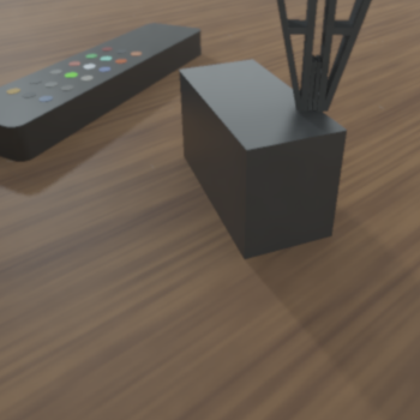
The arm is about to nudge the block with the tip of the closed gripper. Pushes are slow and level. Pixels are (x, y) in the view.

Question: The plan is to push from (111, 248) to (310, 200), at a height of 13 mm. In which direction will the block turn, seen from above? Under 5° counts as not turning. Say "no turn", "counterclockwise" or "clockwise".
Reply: counterclockwise
